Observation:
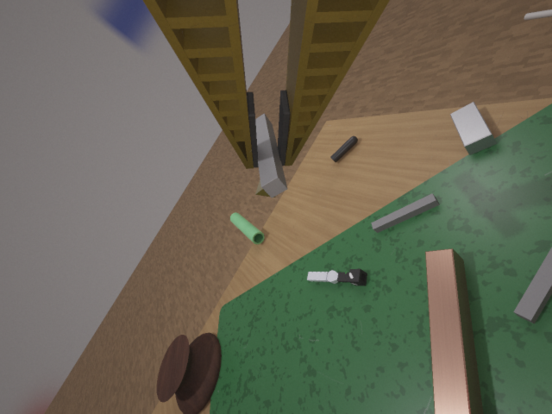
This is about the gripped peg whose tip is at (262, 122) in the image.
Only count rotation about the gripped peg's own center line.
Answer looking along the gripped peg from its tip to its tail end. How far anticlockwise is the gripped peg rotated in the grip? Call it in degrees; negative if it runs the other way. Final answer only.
-32
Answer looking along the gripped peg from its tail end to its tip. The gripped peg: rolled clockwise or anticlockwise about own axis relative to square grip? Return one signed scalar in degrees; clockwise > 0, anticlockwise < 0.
-32
